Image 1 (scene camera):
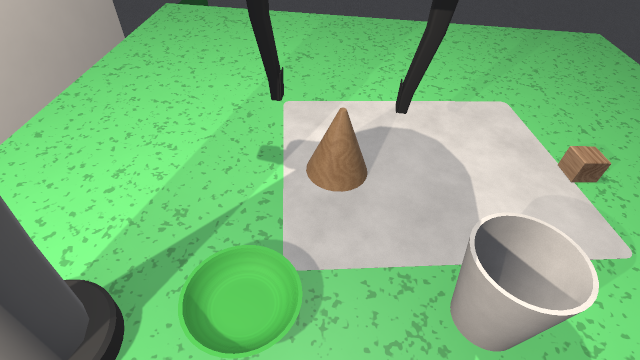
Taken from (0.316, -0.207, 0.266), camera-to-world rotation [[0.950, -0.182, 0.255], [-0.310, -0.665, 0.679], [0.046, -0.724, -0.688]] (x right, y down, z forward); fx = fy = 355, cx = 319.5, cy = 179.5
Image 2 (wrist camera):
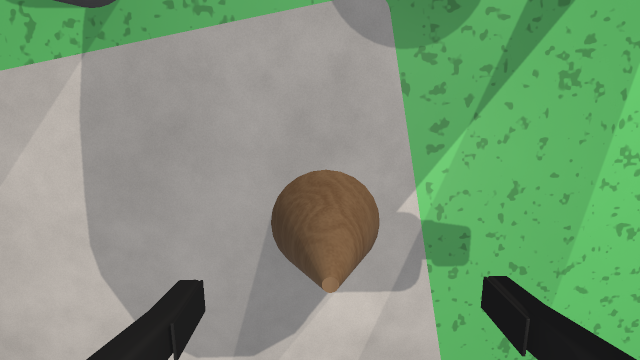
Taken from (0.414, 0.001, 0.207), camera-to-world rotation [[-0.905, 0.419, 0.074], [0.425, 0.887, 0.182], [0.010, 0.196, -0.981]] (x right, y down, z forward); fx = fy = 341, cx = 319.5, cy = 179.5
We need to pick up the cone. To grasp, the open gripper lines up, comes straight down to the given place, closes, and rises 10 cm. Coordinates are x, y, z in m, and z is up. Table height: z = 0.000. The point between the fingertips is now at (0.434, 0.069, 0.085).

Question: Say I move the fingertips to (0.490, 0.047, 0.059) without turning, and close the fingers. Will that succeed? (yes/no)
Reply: no

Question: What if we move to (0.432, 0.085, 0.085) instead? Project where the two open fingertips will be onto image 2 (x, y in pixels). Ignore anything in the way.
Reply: (228, 327) and (499, 324)

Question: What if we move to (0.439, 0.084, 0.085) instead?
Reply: (211, 333) and (482, 329)

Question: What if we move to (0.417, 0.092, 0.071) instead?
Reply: (274, 307) and (521, 303)

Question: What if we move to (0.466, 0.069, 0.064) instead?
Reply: (157, 298) and (394, 295)
